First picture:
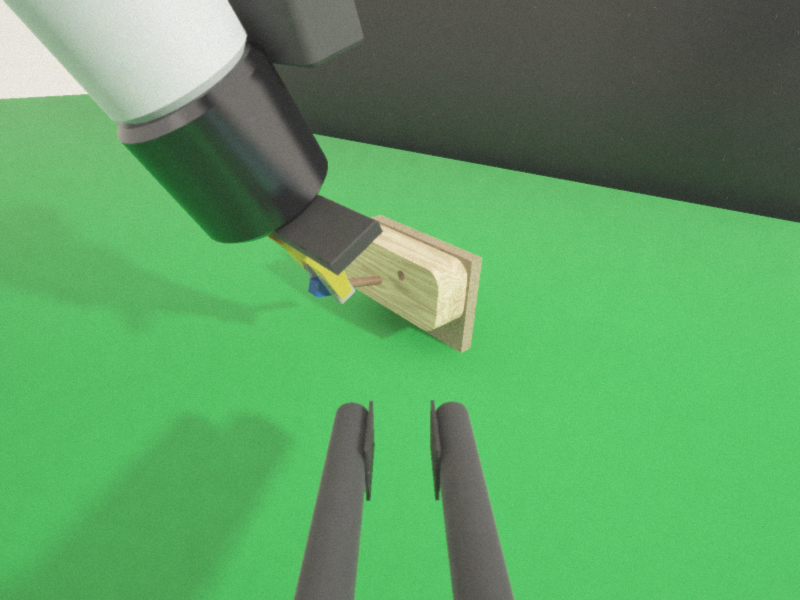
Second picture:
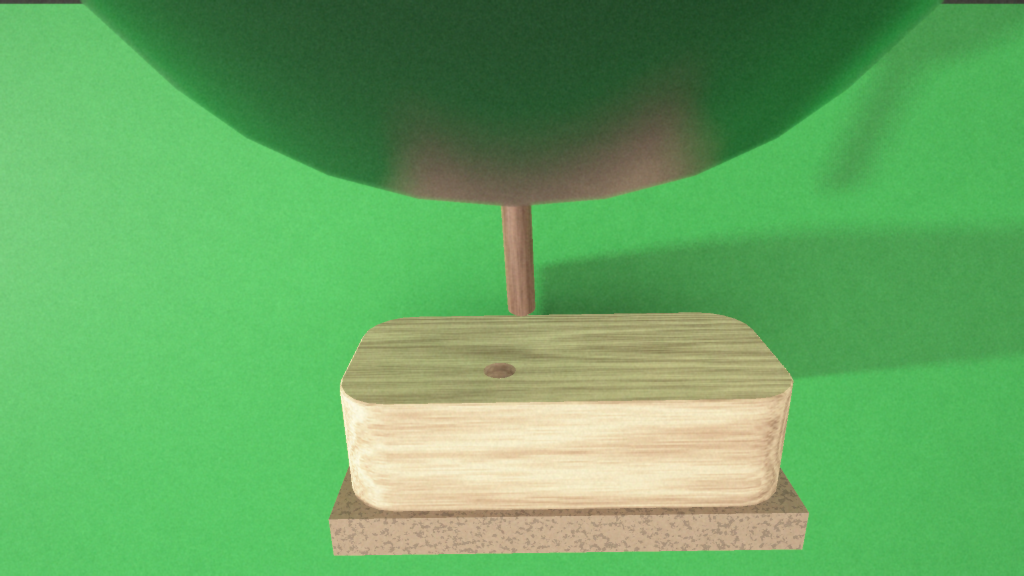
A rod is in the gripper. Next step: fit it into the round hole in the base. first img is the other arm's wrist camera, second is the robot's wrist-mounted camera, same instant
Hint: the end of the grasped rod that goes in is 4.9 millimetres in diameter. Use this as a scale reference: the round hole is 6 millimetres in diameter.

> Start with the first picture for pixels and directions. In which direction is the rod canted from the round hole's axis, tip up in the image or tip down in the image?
down
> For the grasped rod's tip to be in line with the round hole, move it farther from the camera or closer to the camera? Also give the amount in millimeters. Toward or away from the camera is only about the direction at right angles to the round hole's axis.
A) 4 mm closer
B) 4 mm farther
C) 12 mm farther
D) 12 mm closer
A
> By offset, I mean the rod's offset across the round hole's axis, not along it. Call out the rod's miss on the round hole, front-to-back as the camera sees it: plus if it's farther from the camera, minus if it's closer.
+4 mm
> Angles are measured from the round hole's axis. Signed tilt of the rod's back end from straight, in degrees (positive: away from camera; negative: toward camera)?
-9°
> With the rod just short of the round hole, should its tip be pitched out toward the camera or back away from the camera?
Out toward the camera
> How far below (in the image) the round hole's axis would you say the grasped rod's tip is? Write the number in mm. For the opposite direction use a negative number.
-2
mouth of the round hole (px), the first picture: (400, 275)
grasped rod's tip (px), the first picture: (379, 279)
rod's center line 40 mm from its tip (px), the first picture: (319, 286)
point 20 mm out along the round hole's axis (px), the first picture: (372, 285)
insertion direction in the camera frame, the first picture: [0.75, -0.30, 0.59]
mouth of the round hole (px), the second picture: (499, 370)
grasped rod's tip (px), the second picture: (521, 310)
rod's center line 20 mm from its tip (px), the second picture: (516, 210)
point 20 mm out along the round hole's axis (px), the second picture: (496, 268)
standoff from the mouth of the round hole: 12 mm
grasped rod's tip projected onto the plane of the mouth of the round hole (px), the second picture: (522, 368)
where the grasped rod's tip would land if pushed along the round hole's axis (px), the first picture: (395, 274)
